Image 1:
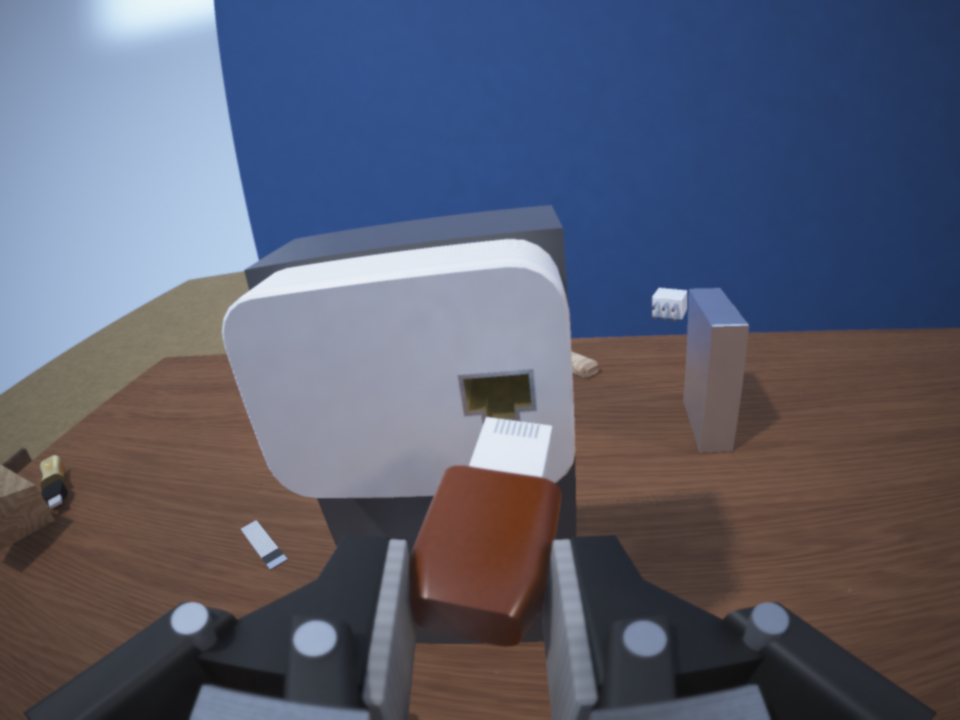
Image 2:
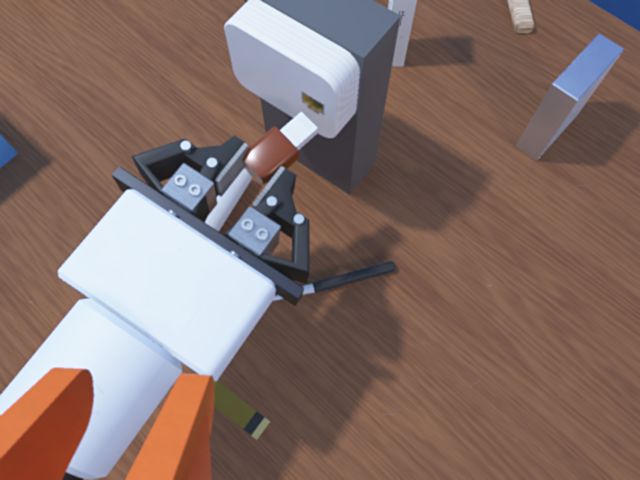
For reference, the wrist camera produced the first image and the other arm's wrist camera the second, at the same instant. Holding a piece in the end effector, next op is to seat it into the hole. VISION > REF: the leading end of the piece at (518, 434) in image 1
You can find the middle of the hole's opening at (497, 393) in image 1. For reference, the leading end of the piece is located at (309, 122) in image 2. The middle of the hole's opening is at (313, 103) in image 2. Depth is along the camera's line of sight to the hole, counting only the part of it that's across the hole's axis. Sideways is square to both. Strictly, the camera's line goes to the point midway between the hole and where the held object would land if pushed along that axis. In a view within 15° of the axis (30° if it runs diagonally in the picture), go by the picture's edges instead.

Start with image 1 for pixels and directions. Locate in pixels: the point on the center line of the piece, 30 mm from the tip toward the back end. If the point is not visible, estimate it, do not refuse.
(479, 575)

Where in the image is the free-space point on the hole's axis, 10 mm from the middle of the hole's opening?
(496, 422)

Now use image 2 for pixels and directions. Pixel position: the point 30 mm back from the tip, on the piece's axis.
(264, 161)

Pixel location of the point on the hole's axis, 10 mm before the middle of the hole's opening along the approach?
(300, 117)

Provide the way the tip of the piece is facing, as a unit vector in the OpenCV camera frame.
[0.73, -0.67, 0.15]

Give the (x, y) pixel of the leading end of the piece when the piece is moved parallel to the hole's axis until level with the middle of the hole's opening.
(318, 112)

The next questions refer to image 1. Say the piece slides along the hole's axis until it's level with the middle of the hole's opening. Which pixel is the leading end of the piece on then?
(518, 412)

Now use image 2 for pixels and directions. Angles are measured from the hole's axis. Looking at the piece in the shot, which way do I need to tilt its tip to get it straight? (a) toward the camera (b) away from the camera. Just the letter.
b

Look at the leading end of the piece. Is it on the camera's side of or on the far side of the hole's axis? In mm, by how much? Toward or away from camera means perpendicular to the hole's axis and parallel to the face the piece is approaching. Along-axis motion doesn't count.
Far side, 2.9 mm

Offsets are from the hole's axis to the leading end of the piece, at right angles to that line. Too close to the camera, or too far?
Too far.

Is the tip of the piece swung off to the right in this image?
Yes.

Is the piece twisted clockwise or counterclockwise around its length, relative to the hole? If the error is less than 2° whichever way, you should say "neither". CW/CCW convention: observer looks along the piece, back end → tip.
Clockwise

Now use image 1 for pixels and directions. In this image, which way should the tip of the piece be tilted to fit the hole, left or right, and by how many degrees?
Left, 10 degrees

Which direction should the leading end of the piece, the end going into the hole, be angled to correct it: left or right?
left
